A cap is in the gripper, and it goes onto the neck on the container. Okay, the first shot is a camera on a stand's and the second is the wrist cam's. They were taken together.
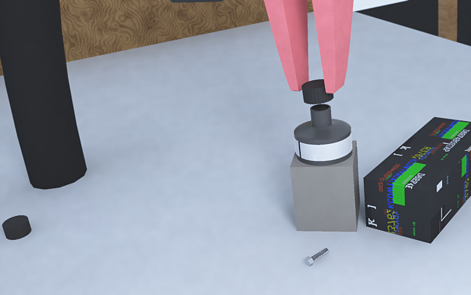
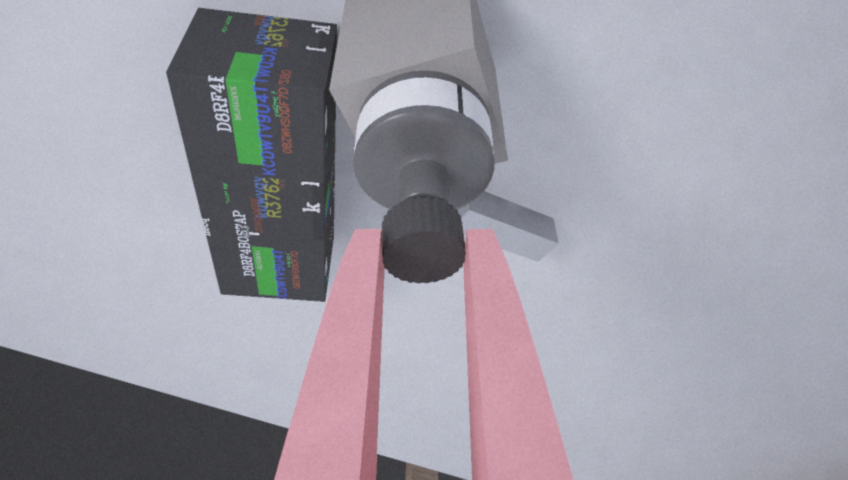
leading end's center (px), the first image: (318, 99)
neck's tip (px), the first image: (320, 107)
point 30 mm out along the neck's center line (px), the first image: (317, 69)
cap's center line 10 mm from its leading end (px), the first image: (316, 86)
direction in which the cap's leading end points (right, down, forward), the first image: [0.18, 0.91, 0.37]
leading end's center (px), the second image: (421, 225)
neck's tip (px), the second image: (424, 211)
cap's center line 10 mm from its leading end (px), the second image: (423, 252)
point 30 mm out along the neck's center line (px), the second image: (424, 295)
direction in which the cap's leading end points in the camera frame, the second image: [-0.06, -0.76, 0.65]
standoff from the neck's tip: 7.8 mm
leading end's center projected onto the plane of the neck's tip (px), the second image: (422, 204)
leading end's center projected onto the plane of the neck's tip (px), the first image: (319, 108)
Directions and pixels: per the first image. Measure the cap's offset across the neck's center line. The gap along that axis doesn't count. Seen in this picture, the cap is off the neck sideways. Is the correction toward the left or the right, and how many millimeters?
Toward the right, 0.8 mm
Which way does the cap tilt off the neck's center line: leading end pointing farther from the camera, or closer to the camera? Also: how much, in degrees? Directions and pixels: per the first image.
1 degree closer
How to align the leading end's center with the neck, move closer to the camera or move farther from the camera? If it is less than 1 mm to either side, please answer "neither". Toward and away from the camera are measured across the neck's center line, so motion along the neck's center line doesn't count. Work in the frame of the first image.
farther
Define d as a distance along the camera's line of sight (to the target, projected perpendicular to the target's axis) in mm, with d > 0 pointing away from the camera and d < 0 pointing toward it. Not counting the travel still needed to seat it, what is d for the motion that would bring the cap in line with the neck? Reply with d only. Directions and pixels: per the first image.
2.9
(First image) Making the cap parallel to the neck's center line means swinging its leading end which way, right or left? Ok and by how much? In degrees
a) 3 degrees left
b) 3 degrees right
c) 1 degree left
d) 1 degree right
a
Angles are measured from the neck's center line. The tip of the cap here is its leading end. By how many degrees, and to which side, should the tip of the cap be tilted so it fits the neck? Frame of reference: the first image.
3° to the left
